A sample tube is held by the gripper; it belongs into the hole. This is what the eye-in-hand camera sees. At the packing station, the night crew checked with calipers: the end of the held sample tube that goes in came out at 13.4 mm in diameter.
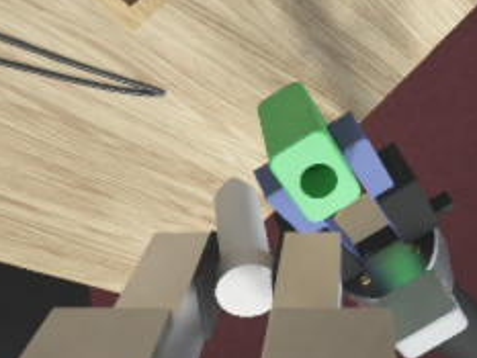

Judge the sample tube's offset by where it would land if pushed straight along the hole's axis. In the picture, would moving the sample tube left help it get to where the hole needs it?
No
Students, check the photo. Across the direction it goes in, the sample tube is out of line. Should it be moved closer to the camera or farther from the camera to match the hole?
Farther
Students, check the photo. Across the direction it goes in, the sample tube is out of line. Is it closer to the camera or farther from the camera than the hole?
Closer
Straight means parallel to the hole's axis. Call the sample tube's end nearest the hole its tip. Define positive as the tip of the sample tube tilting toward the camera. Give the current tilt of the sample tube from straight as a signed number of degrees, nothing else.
3
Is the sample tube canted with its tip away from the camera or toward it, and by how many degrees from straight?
Tip toward the camera, 3°
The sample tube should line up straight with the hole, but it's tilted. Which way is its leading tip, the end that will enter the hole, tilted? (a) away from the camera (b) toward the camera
b
